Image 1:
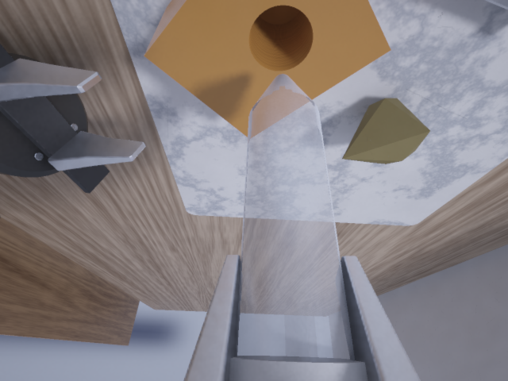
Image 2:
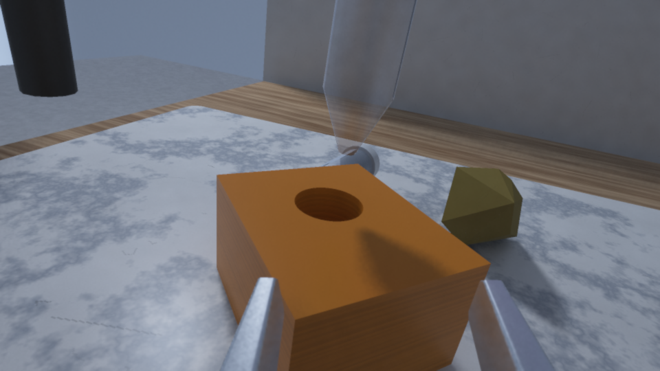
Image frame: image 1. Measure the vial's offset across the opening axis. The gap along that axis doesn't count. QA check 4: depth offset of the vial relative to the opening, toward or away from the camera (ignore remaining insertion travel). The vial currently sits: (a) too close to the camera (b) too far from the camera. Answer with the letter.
b
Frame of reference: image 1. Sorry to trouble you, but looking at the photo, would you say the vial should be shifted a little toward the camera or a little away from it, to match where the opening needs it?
toward
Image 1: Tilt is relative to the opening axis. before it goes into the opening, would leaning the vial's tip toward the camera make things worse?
yes
